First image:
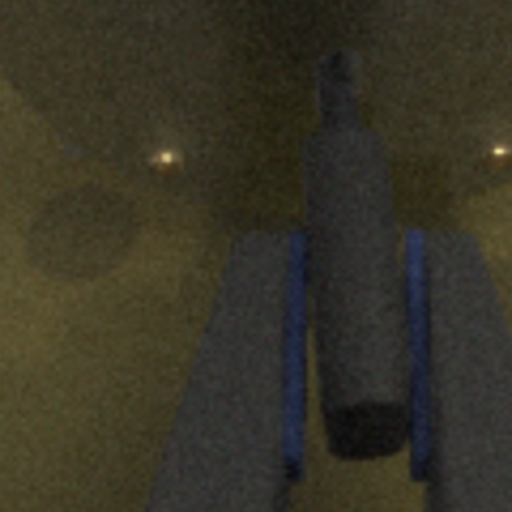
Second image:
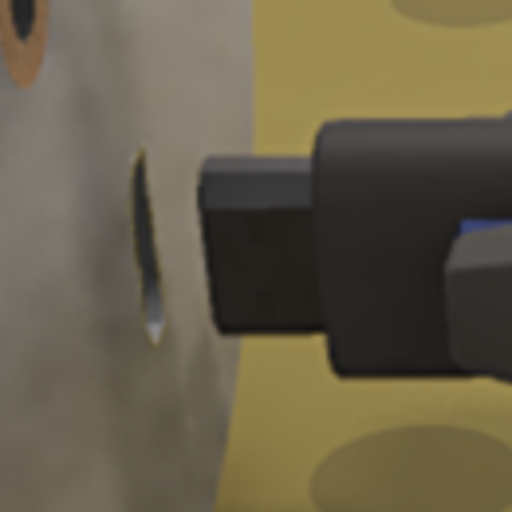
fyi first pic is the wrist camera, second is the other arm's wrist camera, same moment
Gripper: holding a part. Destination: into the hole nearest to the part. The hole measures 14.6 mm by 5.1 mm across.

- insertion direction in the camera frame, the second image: [-0.99, -0.03, 0.10]
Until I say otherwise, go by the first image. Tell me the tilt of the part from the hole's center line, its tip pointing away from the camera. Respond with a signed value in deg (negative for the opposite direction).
0
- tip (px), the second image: (208, 253)
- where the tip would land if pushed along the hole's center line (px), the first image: (337, 90)
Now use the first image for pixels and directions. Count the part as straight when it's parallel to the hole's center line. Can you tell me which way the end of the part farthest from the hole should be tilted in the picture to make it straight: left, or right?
Left
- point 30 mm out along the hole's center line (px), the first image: (342, 291)
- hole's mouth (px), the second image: (146, 254)
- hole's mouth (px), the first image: (337, 91)
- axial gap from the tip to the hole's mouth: 4.9 mm
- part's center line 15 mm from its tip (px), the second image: (405, 250)
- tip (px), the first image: (338, 119)
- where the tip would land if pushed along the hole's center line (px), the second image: (145, 252)
